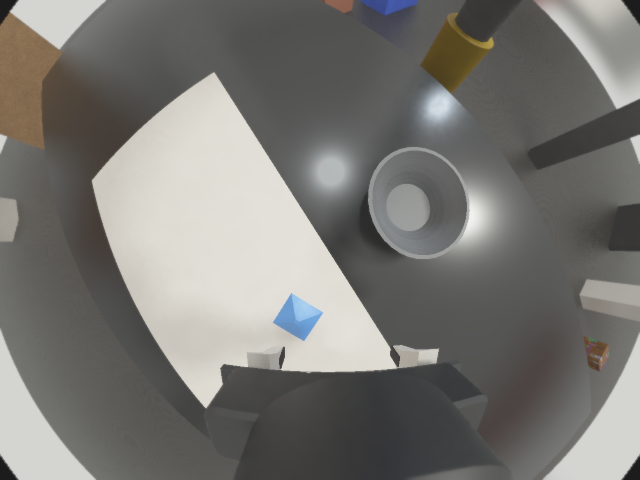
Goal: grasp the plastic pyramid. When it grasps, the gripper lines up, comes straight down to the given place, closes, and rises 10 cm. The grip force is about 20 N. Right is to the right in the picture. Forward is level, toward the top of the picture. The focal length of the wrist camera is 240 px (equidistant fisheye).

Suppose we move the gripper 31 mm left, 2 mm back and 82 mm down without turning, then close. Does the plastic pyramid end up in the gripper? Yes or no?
No

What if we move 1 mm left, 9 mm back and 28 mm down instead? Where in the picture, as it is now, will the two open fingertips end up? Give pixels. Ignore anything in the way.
(289, 346) and (378, 345)

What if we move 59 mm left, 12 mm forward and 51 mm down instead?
(227, 309) and (306, 314)

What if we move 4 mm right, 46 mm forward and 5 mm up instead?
(288, 287) and (402, 287)
